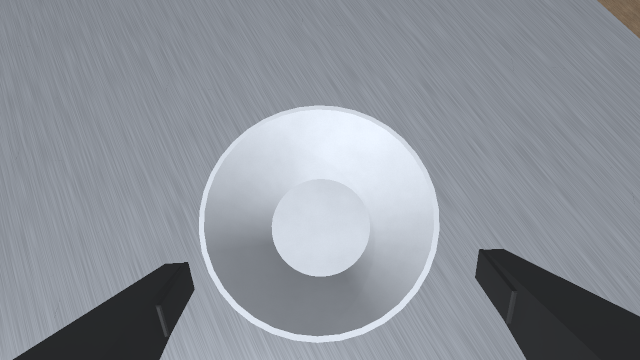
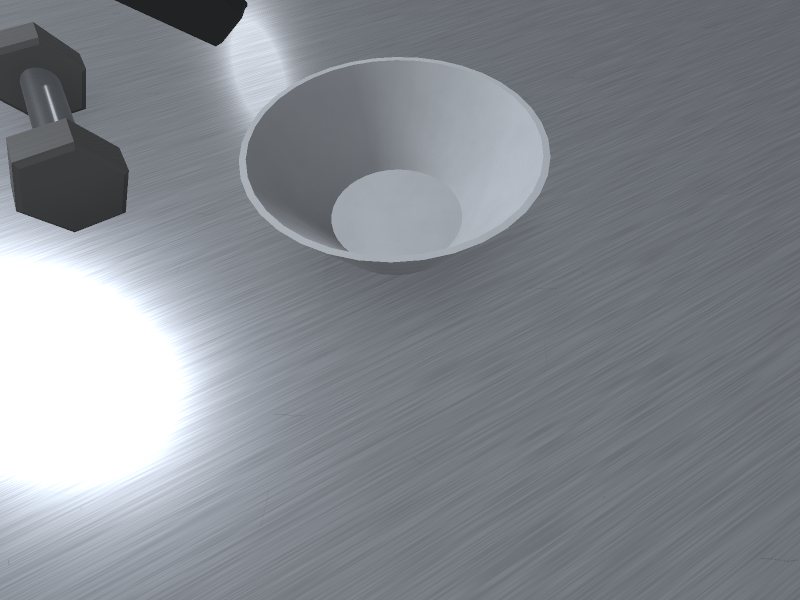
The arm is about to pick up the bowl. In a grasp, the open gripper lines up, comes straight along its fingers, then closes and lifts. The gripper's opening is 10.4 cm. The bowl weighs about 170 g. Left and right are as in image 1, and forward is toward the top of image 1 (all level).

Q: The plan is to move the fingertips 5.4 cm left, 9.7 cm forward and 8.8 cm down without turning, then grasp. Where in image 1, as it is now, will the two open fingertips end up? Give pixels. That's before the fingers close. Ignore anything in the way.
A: [184, 141] and [327, 134]

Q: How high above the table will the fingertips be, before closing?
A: 6.0 cm

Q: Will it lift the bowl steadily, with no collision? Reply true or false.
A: false
